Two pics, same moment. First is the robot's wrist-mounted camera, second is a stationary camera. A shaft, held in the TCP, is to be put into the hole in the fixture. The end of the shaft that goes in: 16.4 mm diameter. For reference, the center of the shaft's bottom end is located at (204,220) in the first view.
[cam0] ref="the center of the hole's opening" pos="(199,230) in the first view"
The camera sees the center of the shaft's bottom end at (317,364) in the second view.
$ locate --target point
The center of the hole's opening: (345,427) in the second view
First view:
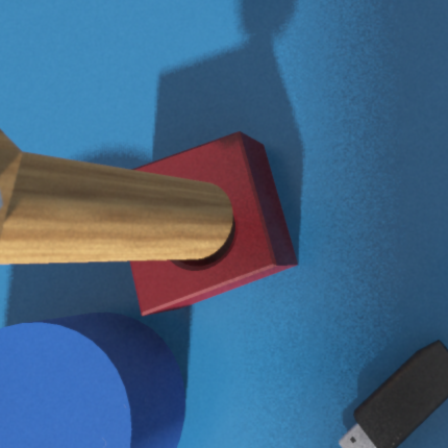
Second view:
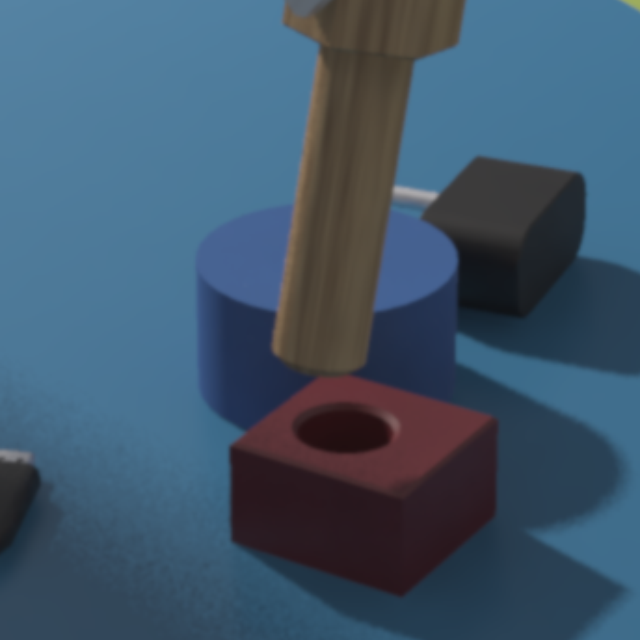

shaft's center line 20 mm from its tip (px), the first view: (142,215)
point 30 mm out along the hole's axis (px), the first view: (137,223)
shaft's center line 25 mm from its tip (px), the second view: (338,230)
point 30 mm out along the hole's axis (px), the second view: (345,277)
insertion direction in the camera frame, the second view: [0.06, 0.90, 0.42]
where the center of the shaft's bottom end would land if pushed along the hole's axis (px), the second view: (317,443)
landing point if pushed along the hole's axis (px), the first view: (230,223)
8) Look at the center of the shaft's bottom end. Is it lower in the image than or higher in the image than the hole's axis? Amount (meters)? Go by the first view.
0.0023 m higher
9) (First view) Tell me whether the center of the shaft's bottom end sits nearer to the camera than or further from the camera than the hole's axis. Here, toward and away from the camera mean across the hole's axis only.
nearer
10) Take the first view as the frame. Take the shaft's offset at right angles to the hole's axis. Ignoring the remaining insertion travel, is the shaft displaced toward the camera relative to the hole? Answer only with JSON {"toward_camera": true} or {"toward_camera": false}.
{"toward_camera": true}
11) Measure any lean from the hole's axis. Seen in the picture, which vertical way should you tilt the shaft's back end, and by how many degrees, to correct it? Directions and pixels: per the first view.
Up, 2°
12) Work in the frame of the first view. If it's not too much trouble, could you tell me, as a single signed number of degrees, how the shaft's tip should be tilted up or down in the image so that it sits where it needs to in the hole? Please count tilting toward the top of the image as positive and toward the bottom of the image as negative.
-2°
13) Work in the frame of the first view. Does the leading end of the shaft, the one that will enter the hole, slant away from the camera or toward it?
toward
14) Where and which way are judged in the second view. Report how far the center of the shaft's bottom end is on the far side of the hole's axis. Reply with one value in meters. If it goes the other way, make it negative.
-0.0059
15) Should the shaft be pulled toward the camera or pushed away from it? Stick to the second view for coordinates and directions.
pushed
